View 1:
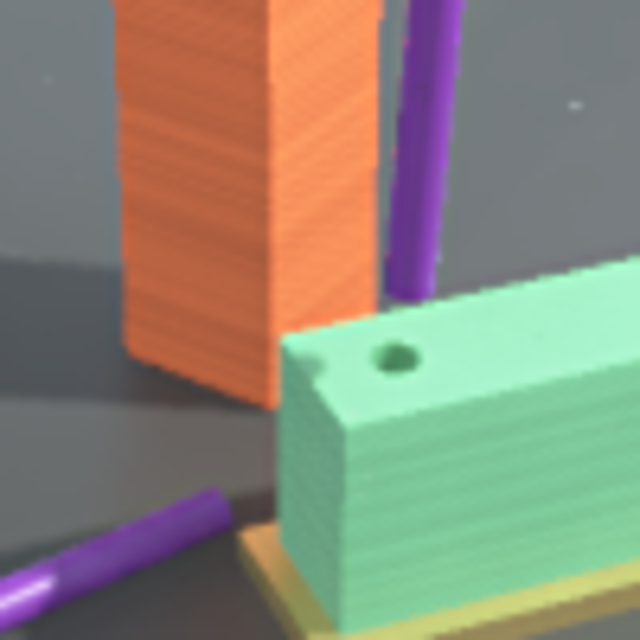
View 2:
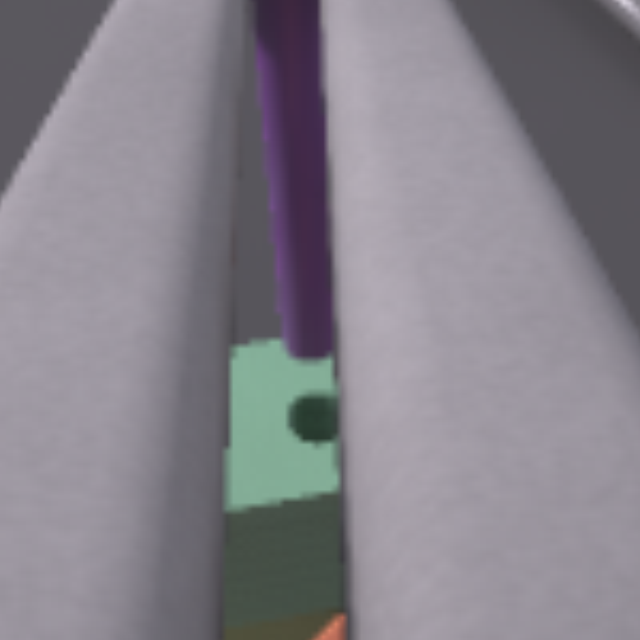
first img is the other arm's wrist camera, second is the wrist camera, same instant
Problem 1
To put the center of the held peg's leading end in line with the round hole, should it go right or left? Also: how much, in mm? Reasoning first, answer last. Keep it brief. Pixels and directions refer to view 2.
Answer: Tip at x=311, y=339, round hole at x=317, y=417
Gap along the axis ≈ 10.5 mm
Pushed straight in, it lands at x=310, y=395
Its miss has a component of 7.7 px left
Scale that way ≈ 10.28 px/mm
Offset = 7.7 / 10.28 = 0.7 mm
So: right, 0.7 mm

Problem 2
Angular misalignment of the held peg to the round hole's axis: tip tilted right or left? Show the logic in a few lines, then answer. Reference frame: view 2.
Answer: Tip at x=311, y=339
30 mm back along its center line: x=296, y=136
If it were straight, that would be at x=315, y=143
The difference has a component of 19.2 px left
At about 12.24 px/mm, that's 19.2 / 12.24 = 1.6 mm
Its top leans asin(1.6 / 30) = 3° that way, so its tip points right
So: right

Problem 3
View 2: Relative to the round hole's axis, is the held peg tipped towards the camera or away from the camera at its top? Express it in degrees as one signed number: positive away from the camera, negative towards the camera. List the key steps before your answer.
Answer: Tip at x=311, y=339
30 mm back along its center line: x=296, y=136
If it were straight, that would be at x=315, y=143
The difference has a component of 6.4 px away from the camera
At about 9.52 px/mm, that's 6.4 / 9.52 = 0.7 mm
Its top leans asin(0.7 / 30) = 1° that way, so its tip points towards the camera
So: 1

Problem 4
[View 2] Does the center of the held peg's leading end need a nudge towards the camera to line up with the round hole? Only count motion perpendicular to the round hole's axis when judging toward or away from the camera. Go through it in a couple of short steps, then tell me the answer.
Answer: View 2: tip at x=311, y=339, round hole at x=317, y=417
View 1: tip at x=408, y=288, round hole at x=394, y=358
Let g be the gap along the axis, d the offset away from view 2's camera, and s the offset to the right in view 2
s ≈ -0.7 mm
In view 2 it looks 7.5 mm out along the axis: 0.5 g + 0.87 d = 7.5
In view 1 it looks 7.3 mm out along the axis: 0.83 g - 0.55 d - 0.1 s = 7.3
Solving: g = 10.4 mm, d = 2.6 mm
So: yes
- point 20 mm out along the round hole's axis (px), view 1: x=399, y=197
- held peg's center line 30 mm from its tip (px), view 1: x=432, y=33
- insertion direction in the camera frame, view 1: [-0.05, 0.81, 0.58]
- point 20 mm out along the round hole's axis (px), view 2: x=320, y=306
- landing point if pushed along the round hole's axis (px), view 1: x=405, y=371
